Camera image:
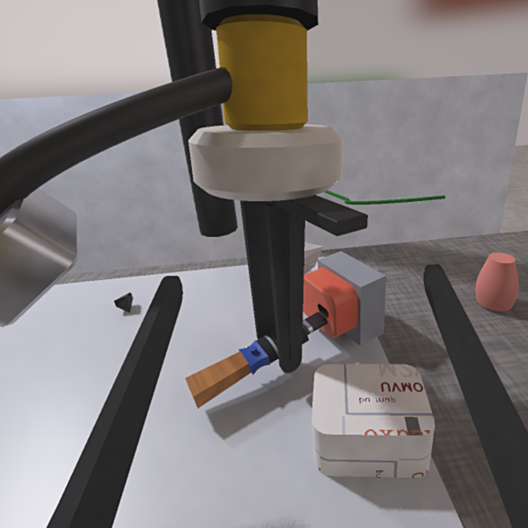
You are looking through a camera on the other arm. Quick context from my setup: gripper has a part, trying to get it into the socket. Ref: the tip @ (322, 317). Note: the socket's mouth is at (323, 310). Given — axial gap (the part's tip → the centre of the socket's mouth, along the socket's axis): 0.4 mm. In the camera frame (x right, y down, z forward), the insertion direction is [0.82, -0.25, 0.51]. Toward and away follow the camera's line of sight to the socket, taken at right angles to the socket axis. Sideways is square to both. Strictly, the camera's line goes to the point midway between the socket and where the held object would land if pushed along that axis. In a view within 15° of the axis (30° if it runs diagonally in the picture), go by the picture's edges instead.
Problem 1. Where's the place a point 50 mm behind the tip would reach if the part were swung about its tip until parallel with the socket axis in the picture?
(256, 349)

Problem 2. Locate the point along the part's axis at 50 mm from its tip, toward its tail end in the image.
(257, 354)

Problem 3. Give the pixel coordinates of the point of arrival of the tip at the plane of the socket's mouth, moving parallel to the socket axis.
(323, 317)

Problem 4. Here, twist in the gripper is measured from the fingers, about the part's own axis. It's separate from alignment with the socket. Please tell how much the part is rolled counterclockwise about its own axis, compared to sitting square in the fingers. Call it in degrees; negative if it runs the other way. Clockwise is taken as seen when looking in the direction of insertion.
0.0

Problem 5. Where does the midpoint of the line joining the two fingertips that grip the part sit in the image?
(278, 355)

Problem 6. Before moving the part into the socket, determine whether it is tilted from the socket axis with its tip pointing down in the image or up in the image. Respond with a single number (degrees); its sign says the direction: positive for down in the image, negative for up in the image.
-3.9

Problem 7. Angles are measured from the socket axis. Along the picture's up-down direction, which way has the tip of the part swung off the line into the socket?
Upward

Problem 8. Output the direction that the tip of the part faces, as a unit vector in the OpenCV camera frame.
[0.82, -0.33, 0.47]

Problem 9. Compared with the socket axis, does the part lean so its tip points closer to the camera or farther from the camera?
closer

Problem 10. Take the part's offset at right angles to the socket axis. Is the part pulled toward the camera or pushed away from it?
pushed

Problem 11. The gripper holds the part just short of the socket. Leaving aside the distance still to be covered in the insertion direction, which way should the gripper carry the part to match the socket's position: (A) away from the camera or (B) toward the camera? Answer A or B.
B
